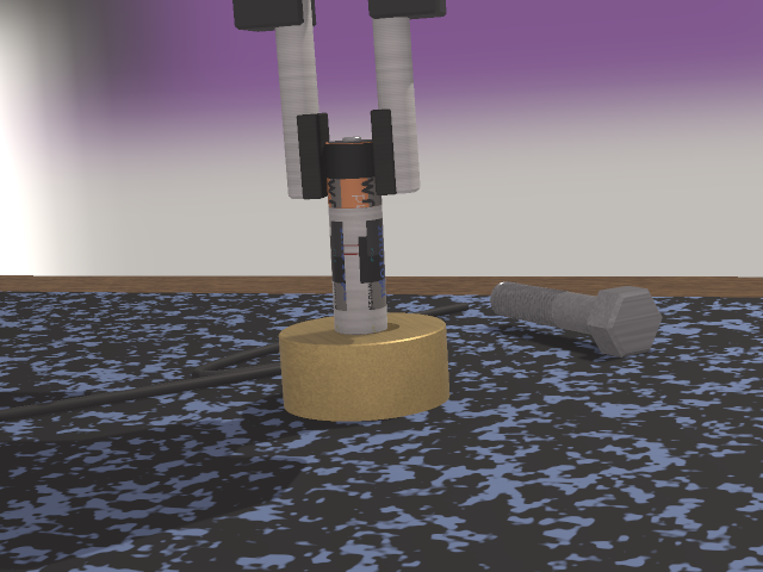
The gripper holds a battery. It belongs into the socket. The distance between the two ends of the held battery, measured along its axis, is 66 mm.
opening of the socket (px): [371, 327]
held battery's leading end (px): [361, 329]
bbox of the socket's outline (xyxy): [343, 322, 399, 333]
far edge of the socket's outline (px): [371, 322]
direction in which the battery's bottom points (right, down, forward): [0.05, 0.98, 0.17]

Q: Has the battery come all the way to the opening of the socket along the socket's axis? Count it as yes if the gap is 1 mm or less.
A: yes
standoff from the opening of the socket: 0.3 mm
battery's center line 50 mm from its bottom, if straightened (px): [351, 185]
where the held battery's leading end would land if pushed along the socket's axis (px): [361, 330]
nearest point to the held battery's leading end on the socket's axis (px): [371, 327]

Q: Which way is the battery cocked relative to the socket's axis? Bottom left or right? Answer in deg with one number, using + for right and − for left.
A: -1

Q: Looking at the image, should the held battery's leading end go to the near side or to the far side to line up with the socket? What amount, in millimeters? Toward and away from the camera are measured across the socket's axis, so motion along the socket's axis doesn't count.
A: Can't tell exactly from this view: somewhere between 0.0 mm and 10.0 mm to the far side. I'd look again from closer, or from another side.
